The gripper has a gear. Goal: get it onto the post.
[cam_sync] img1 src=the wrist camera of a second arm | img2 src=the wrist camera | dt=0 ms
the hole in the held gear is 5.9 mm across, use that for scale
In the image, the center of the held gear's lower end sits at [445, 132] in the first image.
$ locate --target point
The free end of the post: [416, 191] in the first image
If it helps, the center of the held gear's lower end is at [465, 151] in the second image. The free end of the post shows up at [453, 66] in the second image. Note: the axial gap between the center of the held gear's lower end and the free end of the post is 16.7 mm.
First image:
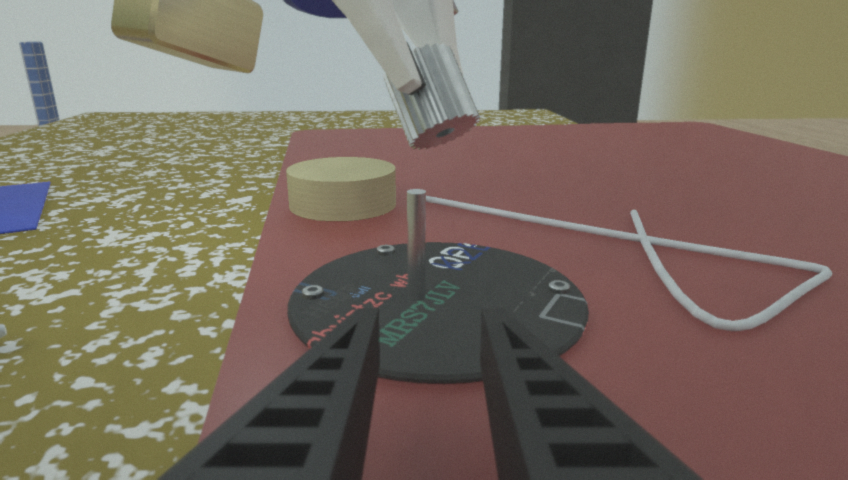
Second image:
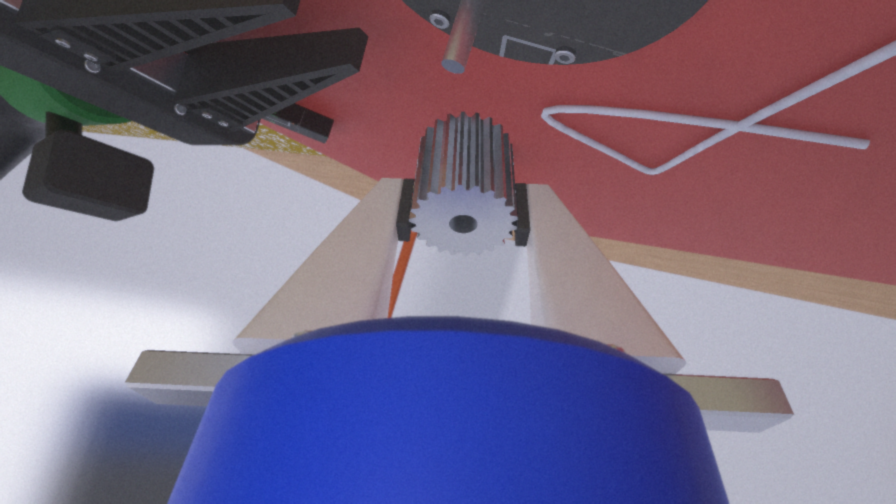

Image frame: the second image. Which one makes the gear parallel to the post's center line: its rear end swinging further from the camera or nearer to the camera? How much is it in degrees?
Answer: 34° further
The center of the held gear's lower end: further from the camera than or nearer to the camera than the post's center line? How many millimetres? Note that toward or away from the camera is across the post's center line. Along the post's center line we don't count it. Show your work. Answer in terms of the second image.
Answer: The second image: leading end at [465, 151], post at [453, 66]
The first image: leading end at [445, 132], post at [416, 191]
Let g be the gap along the axis, d the offset away from the second image's camera, and s the offset to the right in the second image
s ≈ 8.7 mm
In the second image it looks 16.6 mm out along the axis: 0.89 g + 0.45 d - 0.02 s = 16.6
In the first image it looks 8.5 mm across the axis (right is positive): 0.8 d + 0.6 s = 8.5
Solving: g = 16.8 mm, d = 4.1 mm
Answer: 4.1 mm further
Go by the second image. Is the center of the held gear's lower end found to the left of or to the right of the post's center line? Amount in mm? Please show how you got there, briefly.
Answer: Leading end at [465, 151], post at [453, 66]
Gap along the axis ≈ 16.7 mm
Pushed straight on, it lands at [485, 87]
Its miss has a component of 37.0 px to the right
Scale that way ≈ 4.26 px/mm
Offset = 37.0 / 4.26 = 8.7 mm
Answer: 8.7 mm right
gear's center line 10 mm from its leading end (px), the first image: [432, 102]
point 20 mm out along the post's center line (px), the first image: [416, 123]
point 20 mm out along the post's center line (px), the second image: [427, 148]
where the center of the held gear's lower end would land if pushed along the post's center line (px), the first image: [444, 187]
